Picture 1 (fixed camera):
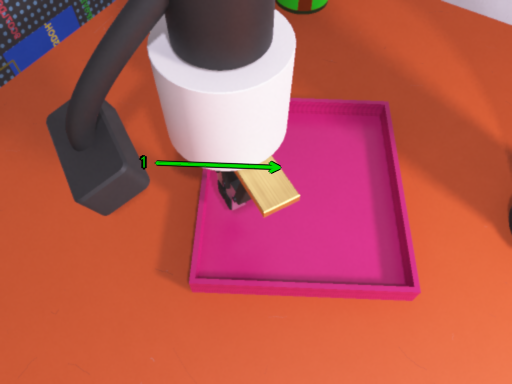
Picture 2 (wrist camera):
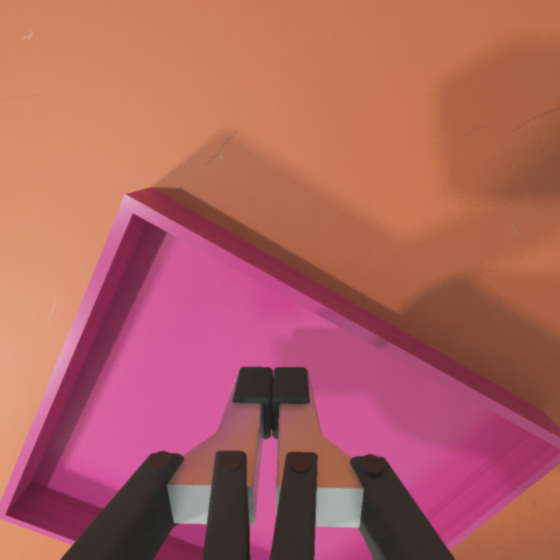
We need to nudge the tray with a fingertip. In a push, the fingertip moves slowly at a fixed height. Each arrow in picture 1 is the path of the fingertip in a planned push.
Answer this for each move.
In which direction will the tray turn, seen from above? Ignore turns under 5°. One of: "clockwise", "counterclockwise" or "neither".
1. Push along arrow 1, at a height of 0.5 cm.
clockwise
